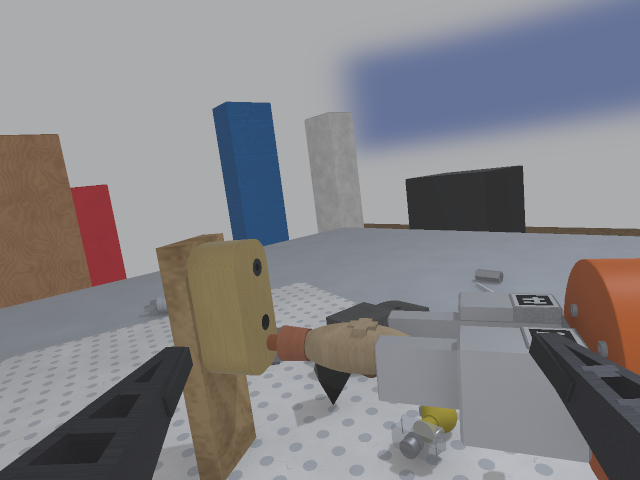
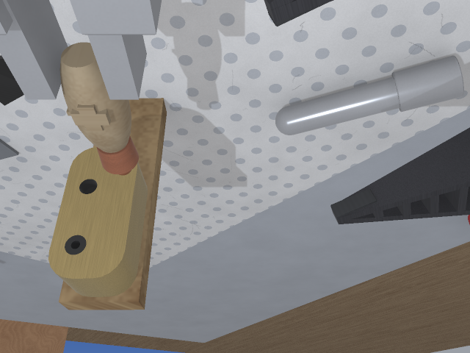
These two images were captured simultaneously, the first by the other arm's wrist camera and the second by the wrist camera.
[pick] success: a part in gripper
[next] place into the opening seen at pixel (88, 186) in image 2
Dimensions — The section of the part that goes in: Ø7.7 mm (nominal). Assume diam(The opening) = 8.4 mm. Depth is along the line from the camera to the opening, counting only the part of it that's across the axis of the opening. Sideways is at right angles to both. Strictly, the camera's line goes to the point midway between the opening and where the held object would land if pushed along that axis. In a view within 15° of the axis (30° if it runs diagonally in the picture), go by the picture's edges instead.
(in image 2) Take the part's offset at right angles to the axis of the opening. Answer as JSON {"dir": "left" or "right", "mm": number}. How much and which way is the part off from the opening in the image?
{"dir": "right", "mm": 17.8}
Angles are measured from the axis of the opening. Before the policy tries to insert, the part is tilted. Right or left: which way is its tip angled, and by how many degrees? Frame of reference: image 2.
Left, 2 degrees
